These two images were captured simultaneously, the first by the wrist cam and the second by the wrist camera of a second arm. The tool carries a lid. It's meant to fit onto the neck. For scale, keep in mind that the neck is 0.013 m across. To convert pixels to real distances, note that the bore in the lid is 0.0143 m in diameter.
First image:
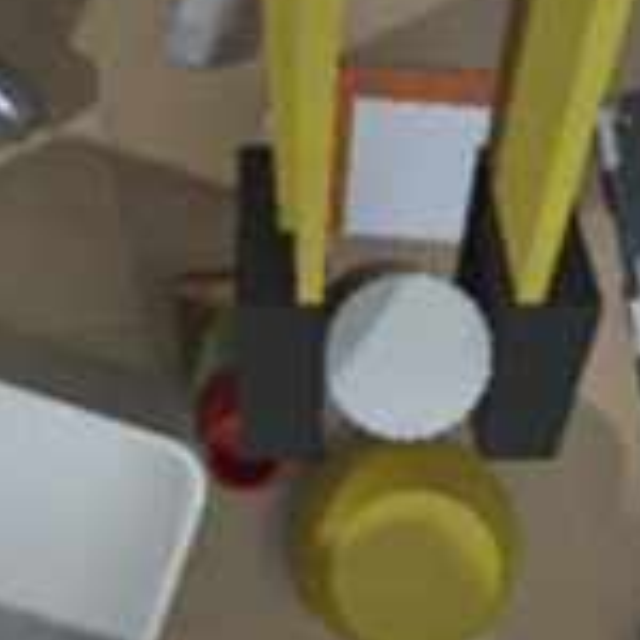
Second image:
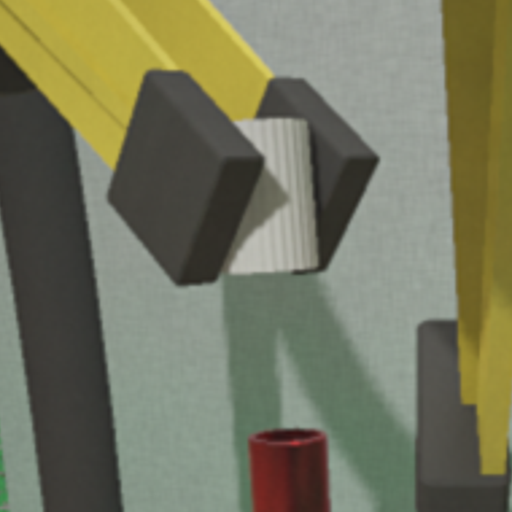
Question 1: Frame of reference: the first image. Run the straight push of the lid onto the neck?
No. Move the lid 17 mm to the left and 23 mm toward the bottom of the picture. Then push it straight on.
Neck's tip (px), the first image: [245, 452]
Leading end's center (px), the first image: [381, 328]
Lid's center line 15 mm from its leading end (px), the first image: [396, 344]
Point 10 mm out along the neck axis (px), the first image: [246, 470]
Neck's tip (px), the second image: [287, 435]
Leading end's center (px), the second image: [269, 269]
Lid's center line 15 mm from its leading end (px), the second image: [261, 183]
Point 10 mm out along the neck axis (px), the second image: [284, 373]
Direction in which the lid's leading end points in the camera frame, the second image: [0.06, 0.96, 0.26]
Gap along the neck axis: 25 mm
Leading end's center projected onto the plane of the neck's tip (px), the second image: [276, 406]
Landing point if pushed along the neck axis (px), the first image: [360, 304]
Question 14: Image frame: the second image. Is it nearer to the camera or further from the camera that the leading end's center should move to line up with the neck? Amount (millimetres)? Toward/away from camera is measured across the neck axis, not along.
28 mm nearer
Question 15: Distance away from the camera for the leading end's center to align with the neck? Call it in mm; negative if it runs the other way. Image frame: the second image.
-28
